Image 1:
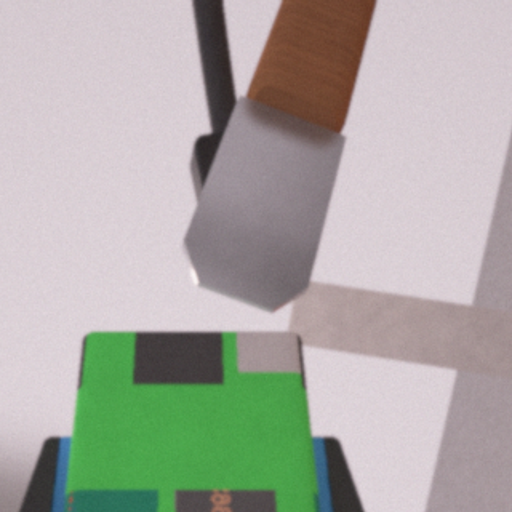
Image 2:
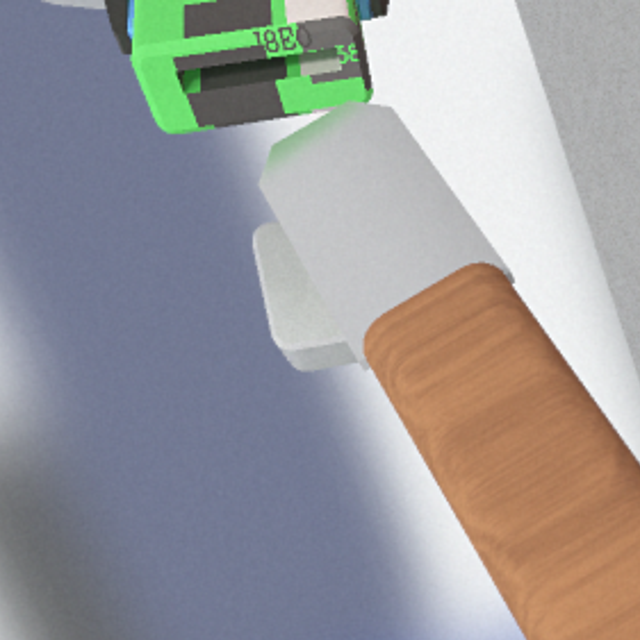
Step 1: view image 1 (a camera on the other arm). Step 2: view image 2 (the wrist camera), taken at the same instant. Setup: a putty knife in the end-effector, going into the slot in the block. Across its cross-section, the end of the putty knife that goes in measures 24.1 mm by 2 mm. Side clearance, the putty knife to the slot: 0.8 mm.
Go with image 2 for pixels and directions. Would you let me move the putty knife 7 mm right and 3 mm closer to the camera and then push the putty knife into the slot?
No. That move goes the wrong way. Tilt the putty knife's back end 15 deg left, pivoting on its leading end. Twist it 13 deg clockwise, as seen from its back end. Move the putty knife 7 mm left and 3 mm closer to the camera. Then push it straight in.

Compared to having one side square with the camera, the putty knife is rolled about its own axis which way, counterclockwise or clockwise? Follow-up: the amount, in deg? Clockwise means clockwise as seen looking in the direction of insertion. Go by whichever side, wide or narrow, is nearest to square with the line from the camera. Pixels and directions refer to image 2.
3 deg clockwise
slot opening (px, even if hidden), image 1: (197, 361)
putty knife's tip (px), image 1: (235, 297)
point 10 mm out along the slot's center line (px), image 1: (197, 319)
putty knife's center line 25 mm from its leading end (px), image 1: (264, 206)
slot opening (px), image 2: (260, 70)
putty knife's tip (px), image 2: (311, 125)
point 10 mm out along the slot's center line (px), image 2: (262, 102)
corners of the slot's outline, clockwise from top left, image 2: (175, 71), (336, 47), (342, 70), (183, 94)
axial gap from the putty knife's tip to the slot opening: 11 mm
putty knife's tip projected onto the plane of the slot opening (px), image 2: (307, 89)
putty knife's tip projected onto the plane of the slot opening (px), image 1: (237, 345)

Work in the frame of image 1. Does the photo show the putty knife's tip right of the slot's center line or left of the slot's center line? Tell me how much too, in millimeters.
7 mm right
